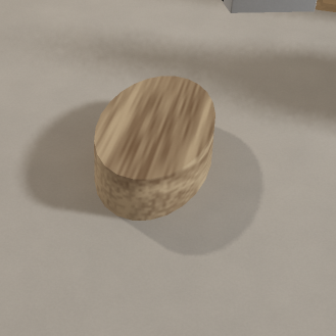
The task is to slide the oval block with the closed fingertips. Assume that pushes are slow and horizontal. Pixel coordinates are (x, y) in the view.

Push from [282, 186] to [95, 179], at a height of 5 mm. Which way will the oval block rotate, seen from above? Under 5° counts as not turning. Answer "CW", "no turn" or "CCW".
CW
